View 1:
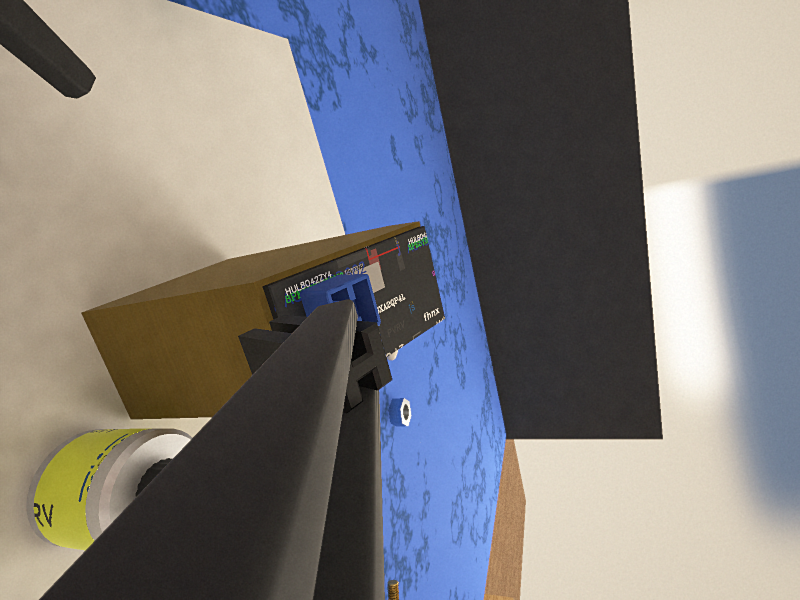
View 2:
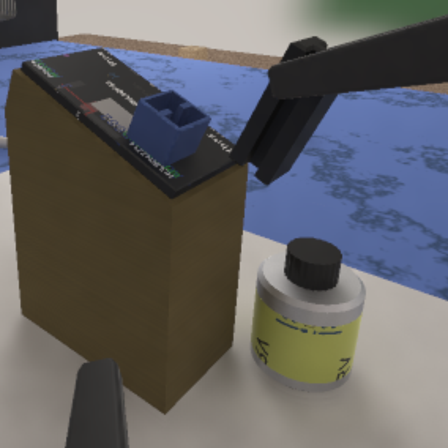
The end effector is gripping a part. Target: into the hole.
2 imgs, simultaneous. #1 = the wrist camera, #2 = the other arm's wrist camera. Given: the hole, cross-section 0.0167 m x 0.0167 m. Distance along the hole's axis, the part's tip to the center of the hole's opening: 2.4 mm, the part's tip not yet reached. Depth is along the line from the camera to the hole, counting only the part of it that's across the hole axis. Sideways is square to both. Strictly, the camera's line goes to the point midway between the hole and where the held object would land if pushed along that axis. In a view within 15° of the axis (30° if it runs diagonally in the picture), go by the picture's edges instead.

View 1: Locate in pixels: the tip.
(268, 348)
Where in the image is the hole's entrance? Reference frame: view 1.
(355, 308)
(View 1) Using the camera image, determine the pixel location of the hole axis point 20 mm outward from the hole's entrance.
(397, 311)
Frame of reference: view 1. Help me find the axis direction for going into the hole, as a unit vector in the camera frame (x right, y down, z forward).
[-0.72, -0.01, 0.69]
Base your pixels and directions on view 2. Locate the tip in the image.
(258, 165)
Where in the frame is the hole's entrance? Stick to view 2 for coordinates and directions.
(176, 108)
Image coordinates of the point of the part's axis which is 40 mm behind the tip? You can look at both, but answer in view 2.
(324, 54)
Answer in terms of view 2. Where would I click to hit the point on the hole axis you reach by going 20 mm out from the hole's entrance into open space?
(197, 58)
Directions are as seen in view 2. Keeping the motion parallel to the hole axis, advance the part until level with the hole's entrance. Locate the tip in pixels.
(254, 171)
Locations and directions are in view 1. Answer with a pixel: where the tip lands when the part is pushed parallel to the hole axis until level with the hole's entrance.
(264, 347)
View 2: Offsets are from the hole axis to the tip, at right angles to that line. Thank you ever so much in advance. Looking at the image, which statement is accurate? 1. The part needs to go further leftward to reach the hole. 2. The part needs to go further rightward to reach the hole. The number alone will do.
1
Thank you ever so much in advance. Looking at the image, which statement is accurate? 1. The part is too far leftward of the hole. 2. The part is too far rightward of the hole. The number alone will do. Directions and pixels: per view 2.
2
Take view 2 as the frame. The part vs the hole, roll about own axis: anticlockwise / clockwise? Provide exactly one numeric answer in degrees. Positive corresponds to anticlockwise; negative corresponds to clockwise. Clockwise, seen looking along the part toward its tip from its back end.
0
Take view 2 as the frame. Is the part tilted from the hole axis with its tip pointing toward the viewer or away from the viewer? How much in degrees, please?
0°
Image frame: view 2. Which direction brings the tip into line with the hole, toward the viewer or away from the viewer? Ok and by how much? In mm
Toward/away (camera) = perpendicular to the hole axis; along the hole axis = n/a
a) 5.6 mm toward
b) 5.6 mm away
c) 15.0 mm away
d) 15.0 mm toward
c
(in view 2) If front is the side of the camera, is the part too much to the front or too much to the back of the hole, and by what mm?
Too much to the front, 15.0 mm.
